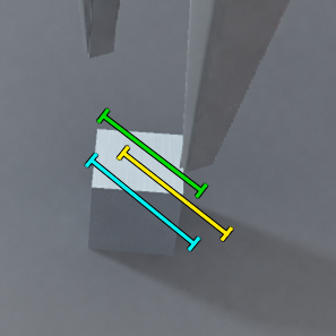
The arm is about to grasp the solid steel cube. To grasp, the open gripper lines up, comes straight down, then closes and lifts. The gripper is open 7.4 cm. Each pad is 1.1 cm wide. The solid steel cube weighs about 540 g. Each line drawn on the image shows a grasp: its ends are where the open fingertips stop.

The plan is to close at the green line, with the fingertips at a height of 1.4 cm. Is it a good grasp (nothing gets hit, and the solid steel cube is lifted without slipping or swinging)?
No.
